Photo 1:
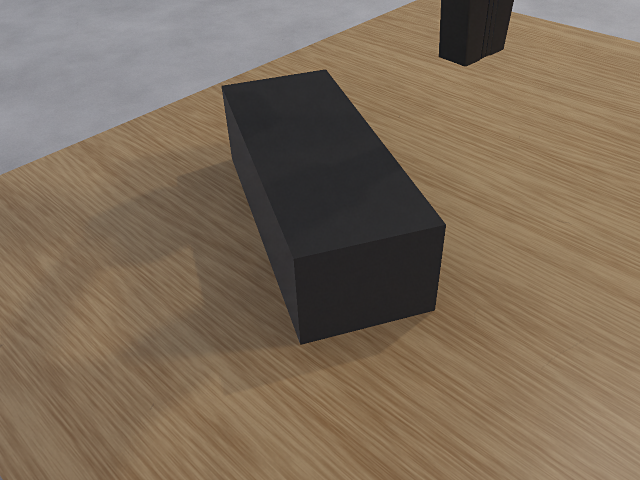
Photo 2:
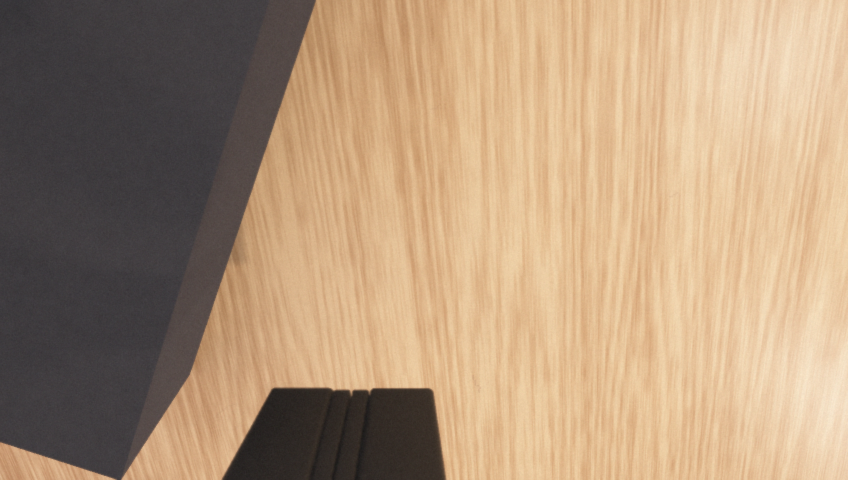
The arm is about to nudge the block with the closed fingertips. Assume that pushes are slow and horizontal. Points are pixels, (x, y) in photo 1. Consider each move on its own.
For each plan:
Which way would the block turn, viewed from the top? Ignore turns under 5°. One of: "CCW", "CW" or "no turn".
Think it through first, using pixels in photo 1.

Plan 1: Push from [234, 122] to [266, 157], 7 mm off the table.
Center of mass: [315, 184]
Looking along the push, its line passes 1 mm right of the center of mass.
That leaves almost no lever to turn it.
Answer: no turn

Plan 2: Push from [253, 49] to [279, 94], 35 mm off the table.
Center of mass: [315, 184]
The line of the push goes through the center of mass.
That leaves almost no lever to turn it.
Answer: no turn
